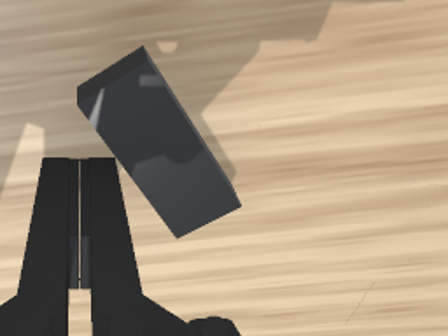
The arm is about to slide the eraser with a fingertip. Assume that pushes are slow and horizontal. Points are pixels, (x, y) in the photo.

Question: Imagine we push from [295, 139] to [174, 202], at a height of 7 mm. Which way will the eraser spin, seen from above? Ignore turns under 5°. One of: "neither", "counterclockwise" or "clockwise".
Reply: clockwise
